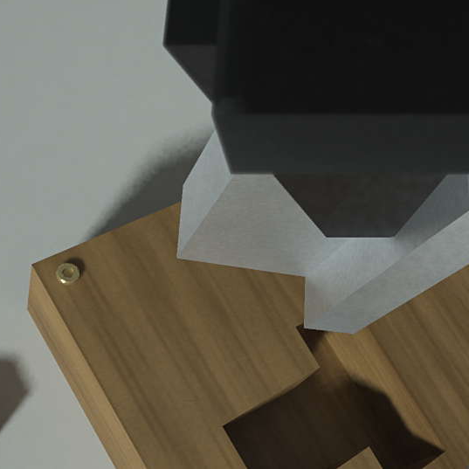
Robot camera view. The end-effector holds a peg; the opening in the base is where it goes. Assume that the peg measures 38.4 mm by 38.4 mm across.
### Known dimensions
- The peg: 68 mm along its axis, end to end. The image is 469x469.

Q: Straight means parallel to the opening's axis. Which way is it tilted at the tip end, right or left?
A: left
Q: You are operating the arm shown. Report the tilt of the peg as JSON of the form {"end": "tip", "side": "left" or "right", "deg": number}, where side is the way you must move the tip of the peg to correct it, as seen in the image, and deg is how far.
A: {"end": "tip", "side": "right", "deg": 2.5}
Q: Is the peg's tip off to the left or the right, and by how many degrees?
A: The left, 2.5°
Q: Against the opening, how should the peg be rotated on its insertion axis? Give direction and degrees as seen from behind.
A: Anticlockwise 33.8°
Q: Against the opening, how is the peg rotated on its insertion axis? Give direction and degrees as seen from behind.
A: Clockwise 33.8°
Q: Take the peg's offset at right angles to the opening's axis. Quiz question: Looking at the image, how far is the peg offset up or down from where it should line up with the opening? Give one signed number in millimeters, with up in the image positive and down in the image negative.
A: +31.1 mm
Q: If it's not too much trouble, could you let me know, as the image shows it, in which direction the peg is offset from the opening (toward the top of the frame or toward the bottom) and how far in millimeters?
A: Toward the top of the frame, 31.1 mm
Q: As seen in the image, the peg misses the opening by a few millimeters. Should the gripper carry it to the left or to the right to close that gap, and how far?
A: To the right, 22.4 mm
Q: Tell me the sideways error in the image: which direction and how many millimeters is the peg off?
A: Left, 22.4 mm
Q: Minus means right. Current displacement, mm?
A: 22.4 mm
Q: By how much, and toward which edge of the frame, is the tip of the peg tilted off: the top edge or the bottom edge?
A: 3.0° toward the top edge
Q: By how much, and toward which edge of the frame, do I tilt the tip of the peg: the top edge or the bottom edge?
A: 3.0° toward the bottom edge
